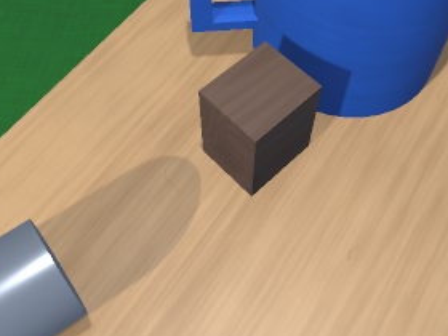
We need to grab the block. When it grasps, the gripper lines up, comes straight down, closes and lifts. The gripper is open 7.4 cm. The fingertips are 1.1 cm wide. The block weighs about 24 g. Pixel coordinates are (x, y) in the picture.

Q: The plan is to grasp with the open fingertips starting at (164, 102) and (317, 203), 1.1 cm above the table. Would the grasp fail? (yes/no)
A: no
